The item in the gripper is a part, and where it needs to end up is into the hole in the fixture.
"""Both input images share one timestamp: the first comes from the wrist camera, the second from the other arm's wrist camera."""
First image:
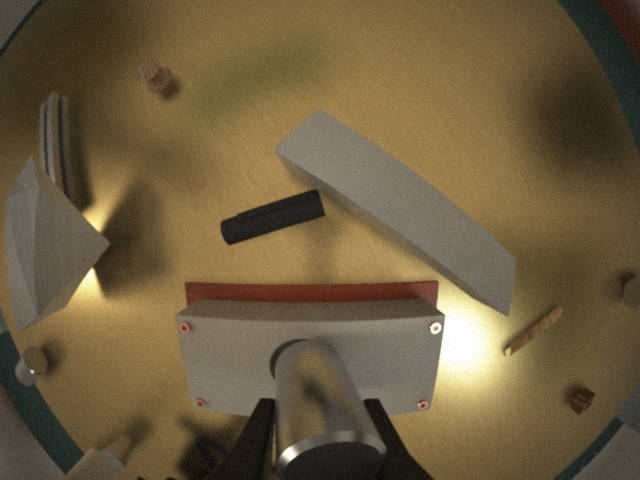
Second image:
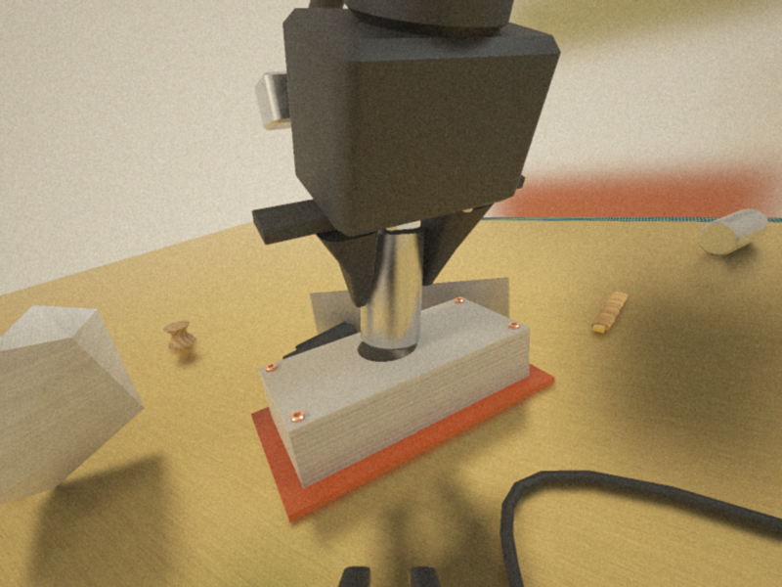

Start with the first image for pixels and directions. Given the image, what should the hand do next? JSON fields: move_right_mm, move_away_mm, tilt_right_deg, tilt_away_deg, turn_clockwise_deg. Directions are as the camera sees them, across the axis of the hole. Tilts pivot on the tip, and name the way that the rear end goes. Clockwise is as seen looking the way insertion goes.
{"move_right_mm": -2.8, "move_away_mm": 1.9, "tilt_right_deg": -8, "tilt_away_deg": 0, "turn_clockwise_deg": 0}
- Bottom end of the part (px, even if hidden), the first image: (309, 367)
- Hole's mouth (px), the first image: (302, 368)
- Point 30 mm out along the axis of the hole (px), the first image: (298, 409)
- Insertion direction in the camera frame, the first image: [0.00, -0.06, 1.00]
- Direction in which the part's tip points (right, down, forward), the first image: [-0.14, -0.07, 0.99]
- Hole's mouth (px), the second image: (387, 345)
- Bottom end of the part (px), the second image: (390, 339)
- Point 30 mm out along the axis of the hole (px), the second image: (379, 291)
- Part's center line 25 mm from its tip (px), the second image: (391, 293)
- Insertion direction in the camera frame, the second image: [0.12, 0.92, 0.37]
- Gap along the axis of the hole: 2 mm
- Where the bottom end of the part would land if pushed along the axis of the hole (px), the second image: (390, 342)
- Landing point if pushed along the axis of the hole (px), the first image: (309, 365)
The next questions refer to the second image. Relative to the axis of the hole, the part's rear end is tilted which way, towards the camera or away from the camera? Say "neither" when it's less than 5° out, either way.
neither
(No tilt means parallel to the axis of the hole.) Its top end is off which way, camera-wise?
Away from the camera.
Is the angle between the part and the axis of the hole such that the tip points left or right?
Left
